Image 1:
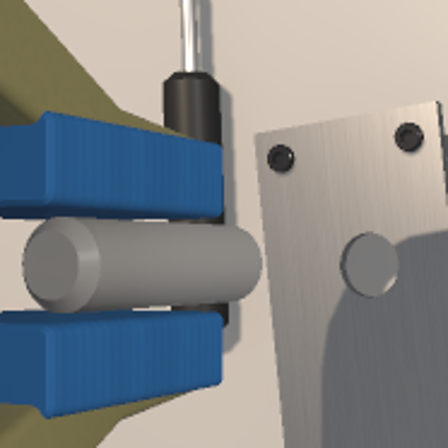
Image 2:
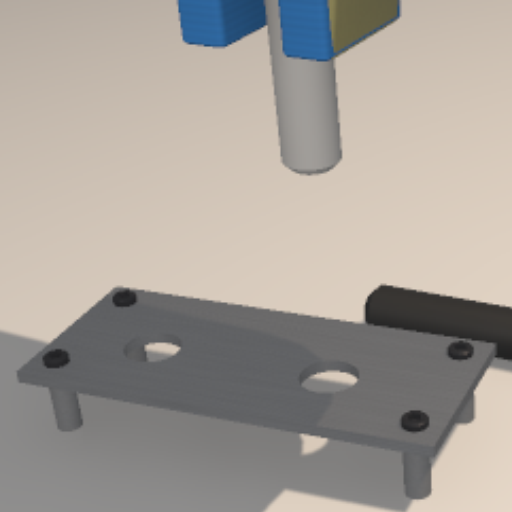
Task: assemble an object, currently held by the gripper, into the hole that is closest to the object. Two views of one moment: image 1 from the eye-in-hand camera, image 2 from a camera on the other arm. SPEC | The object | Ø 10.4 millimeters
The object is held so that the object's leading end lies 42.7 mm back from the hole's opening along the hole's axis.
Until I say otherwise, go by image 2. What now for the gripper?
It's lined up and straight, so push it straight in.
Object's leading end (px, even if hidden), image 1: (235, 263)
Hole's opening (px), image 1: (368, 264)
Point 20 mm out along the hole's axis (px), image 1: (315, 264)
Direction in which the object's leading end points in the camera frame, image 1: [0.34, -0.01, 0.94]
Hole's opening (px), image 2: (329, 376)
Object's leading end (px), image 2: (312, 166)
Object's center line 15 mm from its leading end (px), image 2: (304, 82)
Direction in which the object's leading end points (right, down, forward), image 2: [0.04, 0.86, 0.51]
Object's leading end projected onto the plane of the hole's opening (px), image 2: (330, 376)
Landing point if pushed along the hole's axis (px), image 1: (367, 263)
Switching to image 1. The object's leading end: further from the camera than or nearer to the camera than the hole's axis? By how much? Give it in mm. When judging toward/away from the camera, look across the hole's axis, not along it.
Further, 0.2 mm
